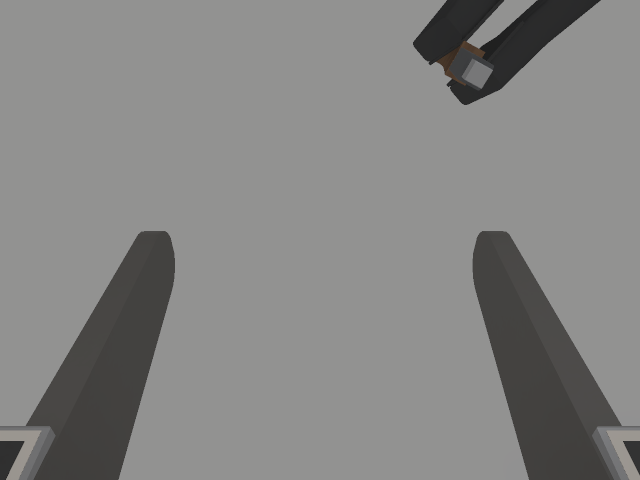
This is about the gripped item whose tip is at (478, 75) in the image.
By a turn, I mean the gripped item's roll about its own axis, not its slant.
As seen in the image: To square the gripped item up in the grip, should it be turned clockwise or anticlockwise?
Clockwise
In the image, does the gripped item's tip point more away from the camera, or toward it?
Toward
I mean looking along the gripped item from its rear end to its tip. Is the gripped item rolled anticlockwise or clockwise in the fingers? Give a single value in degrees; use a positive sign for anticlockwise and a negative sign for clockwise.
-20
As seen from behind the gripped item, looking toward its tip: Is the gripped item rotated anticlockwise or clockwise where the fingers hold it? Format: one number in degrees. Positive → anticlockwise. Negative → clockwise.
-20
